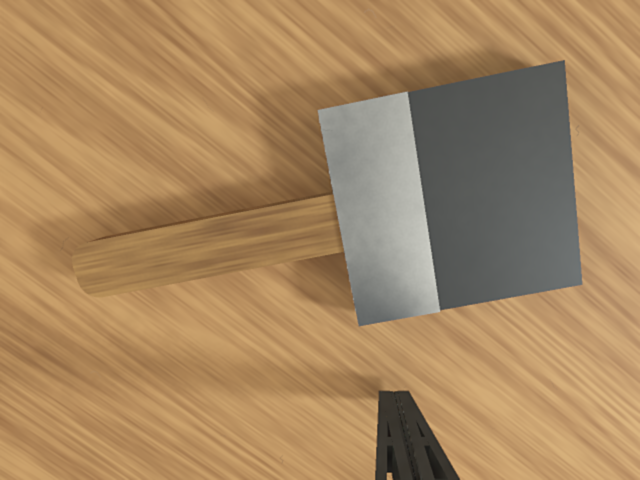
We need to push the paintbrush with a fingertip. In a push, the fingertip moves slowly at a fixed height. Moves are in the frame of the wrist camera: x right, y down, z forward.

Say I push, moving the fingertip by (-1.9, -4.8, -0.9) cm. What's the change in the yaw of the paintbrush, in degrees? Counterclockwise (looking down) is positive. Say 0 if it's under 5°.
-15

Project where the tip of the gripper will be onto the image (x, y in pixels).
(340, 263)

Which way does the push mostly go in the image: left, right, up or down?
up

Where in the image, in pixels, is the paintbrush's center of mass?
(373, 213)
